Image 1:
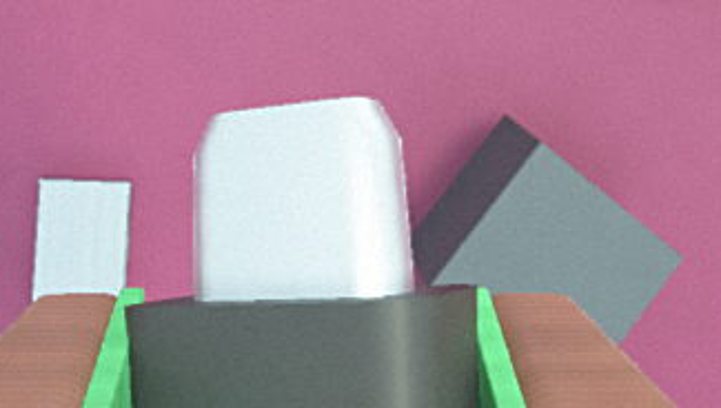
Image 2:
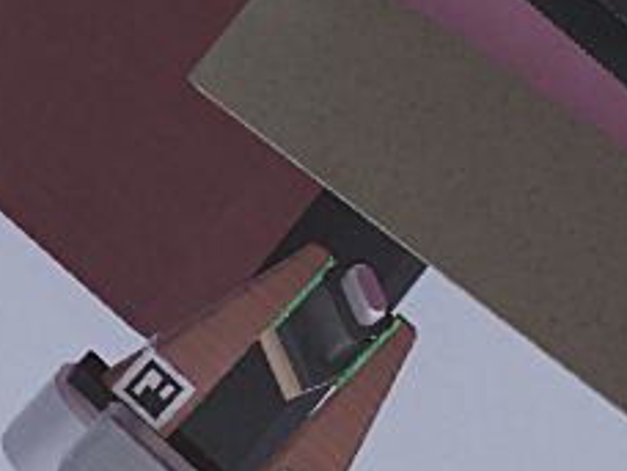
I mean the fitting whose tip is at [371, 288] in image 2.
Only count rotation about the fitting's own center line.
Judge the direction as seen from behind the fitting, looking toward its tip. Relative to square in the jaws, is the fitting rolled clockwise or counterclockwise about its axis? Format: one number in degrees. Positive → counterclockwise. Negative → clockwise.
27

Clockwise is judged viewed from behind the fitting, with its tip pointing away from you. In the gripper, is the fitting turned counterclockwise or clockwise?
counterclockwise

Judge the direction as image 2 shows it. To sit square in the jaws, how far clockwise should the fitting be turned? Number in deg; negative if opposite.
-27

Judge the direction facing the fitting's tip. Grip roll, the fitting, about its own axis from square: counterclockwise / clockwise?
clockwise
